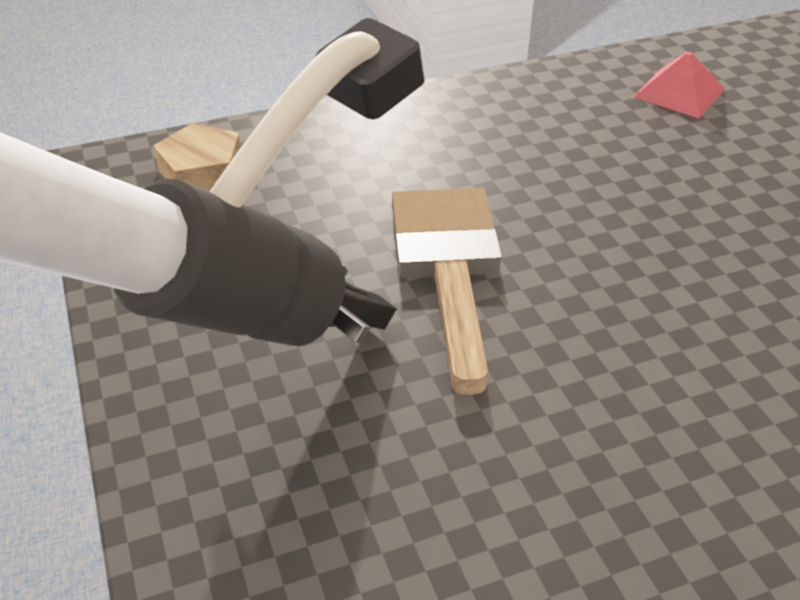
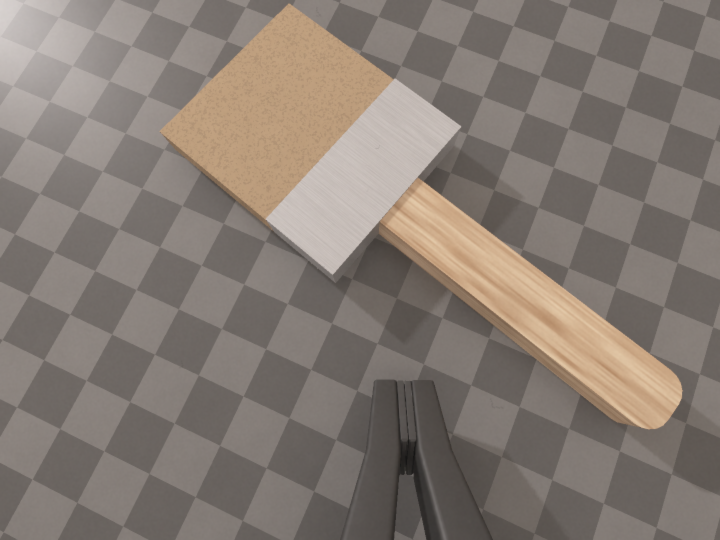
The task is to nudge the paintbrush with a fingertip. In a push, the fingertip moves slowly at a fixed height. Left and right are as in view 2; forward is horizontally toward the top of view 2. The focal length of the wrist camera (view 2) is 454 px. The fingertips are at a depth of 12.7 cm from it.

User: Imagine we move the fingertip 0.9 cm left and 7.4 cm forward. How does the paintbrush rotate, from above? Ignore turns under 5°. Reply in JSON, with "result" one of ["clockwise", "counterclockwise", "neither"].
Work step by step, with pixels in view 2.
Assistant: The push goes from (402, 397) to (370, 151).
In view 2, it goes mostly up.
The center of mass is at (378, 191).
The push's line passes through the center of mass.
Pushing up, through the center of mass, slides it with almost no turn.
Answer: {"result": "neither"}
